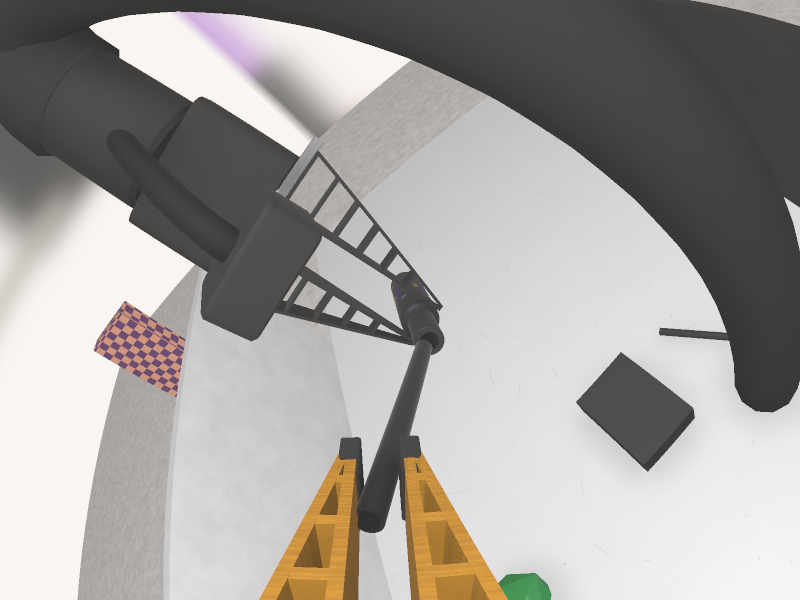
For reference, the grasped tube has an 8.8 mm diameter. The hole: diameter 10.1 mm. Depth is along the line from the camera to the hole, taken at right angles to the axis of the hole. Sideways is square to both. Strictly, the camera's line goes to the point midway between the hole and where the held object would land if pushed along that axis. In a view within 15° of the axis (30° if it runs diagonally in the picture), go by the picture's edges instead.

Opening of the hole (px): (429, 341)
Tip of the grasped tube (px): (423, 347)
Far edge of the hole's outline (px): (432, 349)
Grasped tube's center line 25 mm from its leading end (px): (417, 367)
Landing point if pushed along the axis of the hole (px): (423, 345)
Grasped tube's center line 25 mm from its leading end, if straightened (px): (431, 367)
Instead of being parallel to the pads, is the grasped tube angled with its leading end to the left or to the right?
Right
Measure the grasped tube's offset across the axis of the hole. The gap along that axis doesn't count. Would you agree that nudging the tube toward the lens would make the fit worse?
No
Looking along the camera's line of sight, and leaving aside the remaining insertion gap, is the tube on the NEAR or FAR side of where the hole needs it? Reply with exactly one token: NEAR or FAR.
FAR
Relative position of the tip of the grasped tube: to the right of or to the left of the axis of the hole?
Left
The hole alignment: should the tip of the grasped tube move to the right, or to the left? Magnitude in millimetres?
3.9 mm right
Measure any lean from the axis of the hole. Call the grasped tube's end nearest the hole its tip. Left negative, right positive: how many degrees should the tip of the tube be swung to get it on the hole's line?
-13°
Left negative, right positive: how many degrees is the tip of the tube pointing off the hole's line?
13°
